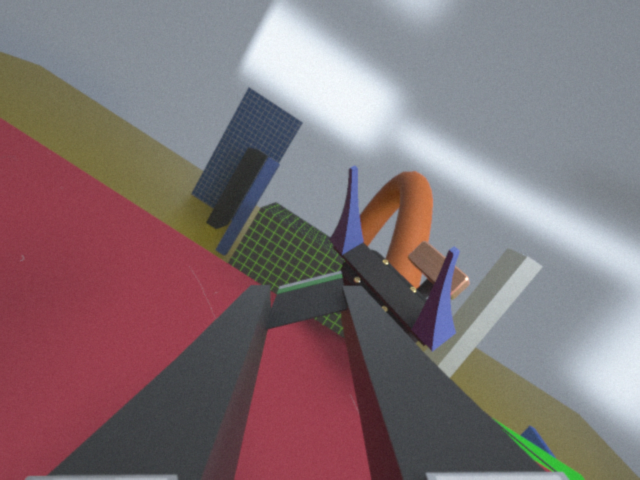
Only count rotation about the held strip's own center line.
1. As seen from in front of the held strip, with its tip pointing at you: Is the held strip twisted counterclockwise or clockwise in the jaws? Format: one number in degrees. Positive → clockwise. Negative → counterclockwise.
16

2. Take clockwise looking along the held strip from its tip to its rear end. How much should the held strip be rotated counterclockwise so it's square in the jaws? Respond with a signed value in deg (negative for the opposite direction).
16

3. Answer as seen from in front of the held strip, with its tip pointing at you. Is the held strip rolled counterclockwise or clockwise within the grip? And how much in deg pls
16° clockwise
